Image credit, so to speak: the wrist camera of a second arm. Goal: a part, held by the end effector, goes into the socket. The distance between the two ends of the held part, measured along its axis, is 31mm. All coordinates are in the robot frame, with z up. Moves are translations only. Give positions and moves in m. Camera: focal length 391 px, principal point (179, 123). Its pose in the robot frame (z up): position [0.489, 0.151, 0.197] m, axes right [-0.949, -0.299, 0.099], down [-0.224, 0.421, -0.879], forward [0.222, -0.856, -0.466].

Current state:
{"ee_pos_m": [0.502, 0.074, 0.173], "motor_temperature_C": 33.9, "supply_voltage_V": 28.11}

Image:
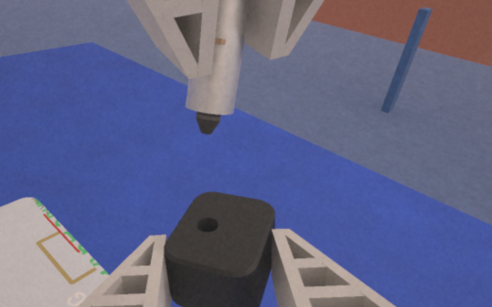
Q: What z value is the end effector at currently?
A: 0.173 m

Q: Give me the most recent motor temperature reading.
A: 33.9 C

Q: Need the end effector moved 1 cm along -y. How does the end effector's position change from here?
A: [0.000, -0.010, 0.000]
